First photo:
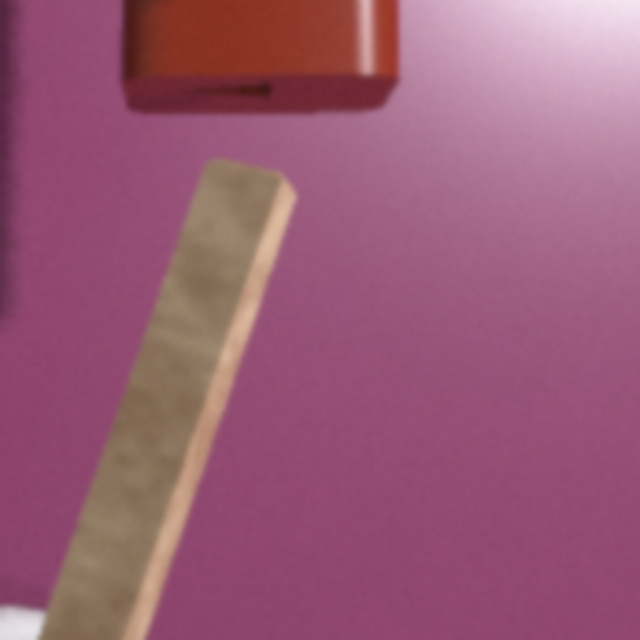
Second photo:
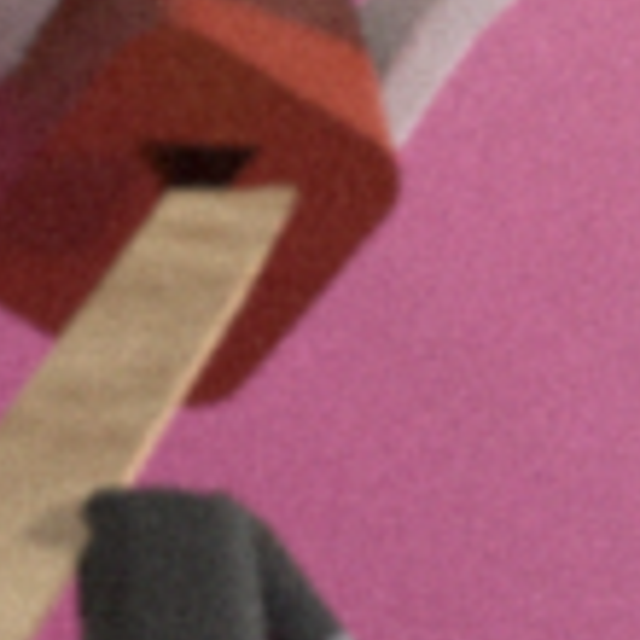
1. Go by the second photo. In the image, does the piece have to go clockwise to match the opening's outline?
Yes.
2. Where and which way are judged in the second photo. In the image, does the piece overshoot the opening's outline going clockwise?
No.
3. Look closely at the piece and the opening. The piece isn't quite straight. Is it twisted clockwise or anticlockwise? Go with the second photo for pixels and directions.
anticlockwise
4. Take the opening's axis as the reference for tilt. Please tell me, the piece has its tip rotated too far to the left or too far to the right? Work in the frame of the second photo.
Too far to the right.
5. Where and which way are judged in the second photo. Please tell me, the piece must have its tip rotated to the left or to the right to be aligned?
To the left.
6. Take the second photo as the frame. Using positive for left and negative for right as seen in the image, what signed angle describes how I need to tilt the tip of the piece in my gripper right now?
14°
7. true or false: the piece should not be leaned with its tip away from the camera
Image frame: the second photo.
true
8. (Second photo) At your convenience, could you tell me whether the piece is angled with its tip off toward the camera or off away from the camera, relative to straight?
Away
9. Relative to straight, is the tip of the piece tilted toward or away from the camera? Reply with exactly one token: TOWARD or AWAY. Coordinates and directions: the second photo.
AWAY
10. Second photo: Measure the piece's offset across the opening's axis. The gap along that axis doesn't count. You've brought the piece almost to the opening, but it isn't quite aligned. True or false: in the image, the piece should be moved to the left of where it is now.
True
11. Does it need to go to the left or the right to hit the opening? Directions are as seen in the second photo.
left
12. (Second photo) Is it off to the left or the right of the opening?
right
